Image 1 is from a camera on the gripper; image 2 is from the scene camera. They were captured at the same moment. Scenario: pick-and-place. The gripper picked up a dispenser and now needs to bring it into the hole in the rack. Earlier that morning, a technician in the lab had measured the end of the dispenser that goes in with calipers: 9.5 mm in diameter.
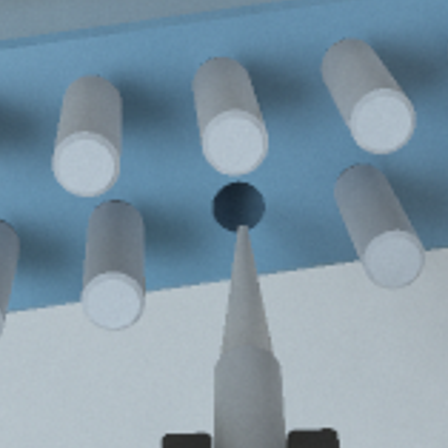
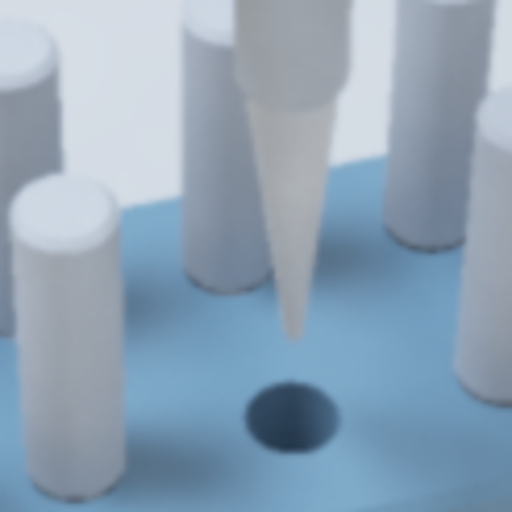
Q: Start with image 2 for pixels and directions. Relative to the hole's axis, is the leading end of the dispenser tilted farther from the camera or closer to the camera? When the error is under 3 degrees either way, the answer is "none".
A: Farther
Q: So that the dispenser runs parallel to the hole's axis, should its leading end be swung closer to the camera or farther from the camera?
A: Closer
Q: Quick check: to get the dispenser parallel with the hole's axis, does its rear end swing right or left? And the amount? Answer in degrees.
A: Right, 1 degree
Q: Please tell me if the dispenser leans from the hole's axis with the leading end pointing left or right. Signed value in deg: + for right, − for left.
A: 1
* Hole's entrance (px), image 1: (238, 207)
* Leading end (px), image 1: (242, 229)
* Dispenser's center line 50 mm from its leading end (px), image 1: (248, 383)
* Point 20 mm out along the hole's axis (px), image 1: (246, 242)
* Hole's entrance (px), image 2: (292, 417)
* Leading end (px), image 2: (293, 334)
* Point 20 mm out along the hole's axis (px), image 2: (296, 294)
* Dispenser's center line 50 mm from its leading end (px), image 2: (292, 49)
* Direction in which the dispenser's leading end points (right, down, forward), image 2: [0.05, 0.60, 0.80]
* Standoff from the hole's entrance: 13 mm
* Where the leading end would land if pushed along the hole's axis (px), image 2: (290, 416)
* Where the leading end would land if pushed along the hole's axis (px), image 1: (238, 206)
